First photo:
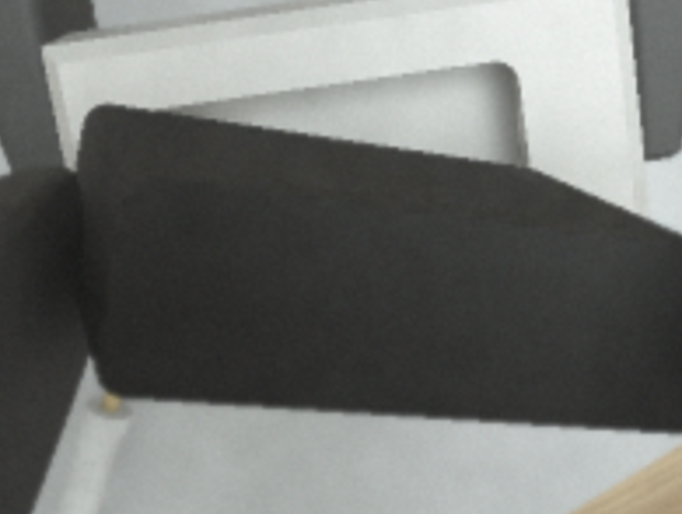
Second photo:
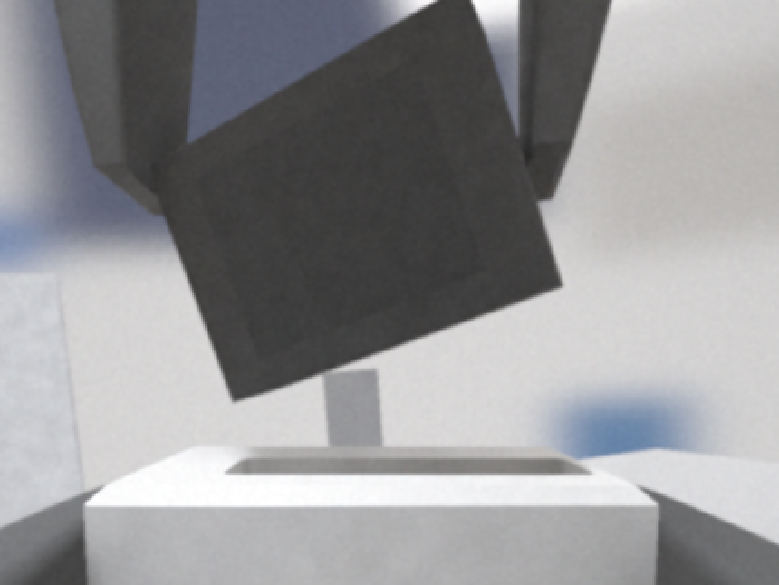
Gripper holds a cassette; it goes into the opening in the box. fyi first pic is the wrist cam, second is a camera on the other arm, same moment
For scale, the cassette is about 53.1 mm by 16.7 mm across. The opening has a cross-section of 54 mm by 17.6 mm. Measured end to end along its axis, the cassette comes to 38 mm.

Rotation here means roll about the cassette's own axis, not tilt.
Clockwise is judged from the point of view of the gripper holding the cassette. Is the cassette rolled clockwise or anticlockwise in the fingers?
Clockwise
